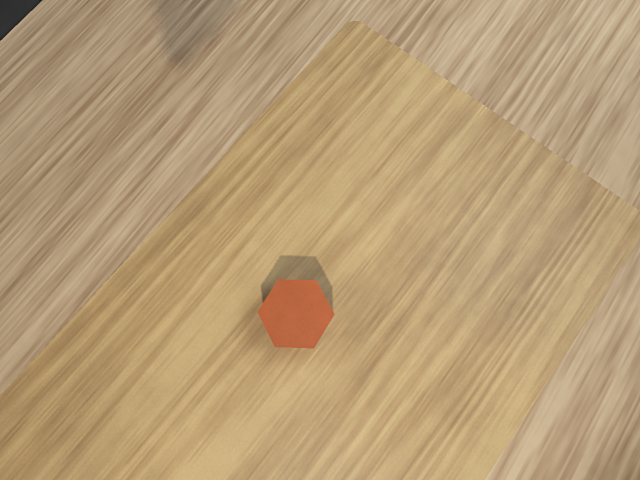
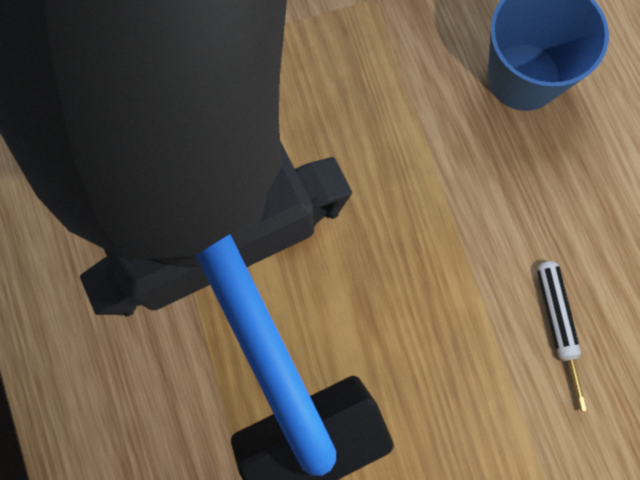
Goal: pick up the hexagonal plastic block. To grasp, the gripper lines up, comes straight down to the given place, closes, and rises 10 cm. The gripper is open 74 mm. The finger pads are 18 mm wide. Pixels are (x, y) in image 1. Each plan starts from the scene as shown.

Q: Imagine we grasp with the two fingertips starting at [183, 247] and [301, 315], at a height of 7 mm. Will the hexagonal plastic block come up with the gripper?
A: No.

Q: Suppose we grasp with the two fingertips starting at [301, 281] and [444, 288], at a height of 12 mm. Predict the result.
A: A finger hits the hexagonal plastic block on the way in.

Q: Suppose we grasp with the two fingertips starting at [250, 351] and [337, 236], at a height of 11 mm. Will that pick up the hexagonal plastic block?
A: Yes.

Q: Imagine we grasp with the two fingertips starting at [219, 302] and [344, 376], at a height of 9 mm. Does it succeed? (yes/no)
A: yes

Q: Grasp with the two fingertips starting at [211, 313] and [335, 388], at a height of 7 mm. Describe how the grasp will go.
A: It slips out as the fingers close.

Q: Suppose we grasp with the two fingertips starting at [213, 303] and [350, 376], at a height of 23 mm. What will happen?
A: The fingers miss it, and close on air.

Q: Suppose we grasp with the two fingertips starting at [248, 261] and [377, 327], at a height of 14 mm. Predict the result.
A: It's held firmly, and lifts cleanly.

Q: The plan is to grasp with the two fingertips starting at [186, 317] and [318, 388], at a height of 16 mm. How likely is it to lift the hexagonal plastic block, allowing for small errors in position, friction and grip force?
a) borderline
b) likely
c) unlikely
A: c

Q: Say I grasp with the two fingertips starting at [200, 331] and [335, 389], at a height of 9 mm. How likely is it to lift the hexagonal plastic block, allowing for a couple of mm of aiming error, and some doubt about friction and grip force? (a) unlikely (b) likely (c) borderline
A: a

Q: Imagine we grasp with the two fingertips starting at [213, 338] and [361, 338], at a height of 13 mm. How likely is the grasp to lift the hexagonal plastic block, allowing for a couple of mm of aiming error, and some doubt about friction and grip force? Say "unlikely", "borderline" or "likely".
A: borderline
